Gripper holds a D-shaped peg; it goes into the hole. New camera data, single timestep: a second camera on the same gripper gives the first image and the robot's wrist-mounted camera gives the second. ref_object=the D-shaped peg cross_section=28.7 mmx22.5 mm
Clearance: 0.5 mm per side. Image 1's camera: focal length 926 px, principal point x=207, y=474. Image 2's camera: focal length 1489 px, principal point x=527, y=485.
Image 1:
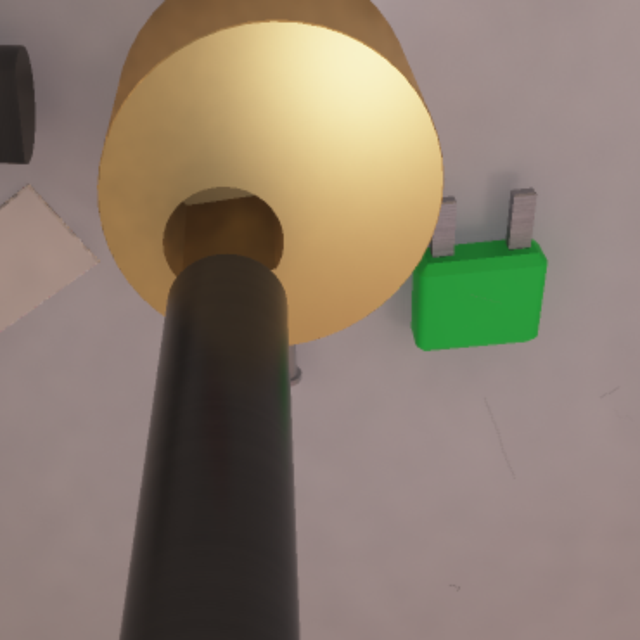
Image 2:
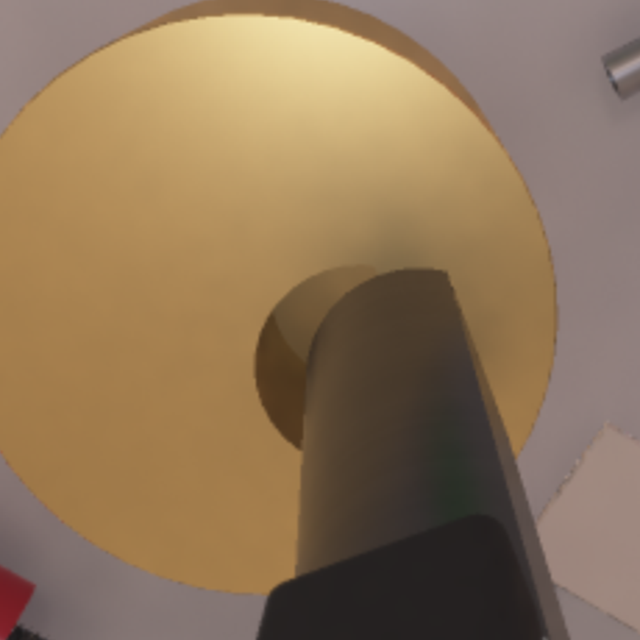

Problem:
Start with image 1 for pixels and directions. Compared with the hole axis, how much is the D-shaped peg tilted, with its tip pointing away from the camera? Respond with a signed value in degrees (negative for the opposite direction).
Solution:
-0.2
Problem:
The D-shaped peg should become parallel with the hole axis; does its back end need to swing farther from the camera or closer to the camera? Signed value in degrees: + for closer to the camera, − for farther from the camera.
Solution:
+0.2
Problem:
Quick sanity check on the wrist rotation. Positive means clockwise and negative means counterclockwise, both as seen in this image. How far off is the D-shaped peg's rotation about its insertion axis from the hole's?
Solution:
9.3°
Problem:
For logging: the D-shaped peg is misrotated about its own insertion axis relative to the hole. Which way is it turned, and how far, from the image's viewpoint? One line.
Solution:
clockwise 9.3 degrees
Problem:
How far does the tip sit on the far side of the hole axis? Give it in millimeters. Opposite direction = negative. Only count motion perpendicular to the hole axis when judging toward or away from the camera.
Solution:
+8
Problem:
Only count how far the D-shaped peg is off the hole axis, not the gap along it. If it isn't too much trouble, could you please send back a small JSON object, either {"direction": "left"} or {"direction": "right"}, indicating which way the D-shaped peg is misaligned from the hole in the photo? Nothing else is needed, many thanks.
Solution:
{"direction": "right"}
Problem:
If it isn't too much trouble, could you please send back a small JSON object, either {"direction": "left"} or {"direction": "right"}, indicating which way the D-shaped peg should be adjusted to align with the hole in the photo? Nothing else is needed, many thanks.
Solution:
{"direction": "left"}
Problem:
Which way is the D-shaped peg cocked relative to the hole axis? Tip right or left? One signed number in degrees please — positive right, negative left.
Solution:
+1.6
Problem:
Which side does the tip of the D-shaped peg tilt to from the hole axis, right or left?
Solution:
right
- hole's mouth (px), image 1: x=223, y=244
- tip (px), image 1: x=227, y=308
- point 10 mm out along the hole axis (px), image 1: x=223, y=264
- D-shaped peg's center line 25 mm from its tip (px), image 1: x=224, y=370
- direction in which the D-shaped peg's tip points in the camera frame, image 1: [0.04, -0.67, 0.74]
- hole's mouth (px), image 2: x=362, y=369
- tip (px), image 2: x=418, y=377
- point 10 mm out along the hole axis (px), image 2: x=362, y=391
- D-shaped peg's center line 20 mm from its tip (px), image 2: x=427, y=431
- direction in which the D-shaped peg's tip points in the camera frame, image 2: [-0.12, -0.38, 0.92]
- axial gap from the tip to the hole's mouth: 16 mm
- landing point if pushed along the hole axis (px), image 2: x=414, y=343
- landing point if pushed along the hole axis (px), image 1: x=227, y=273
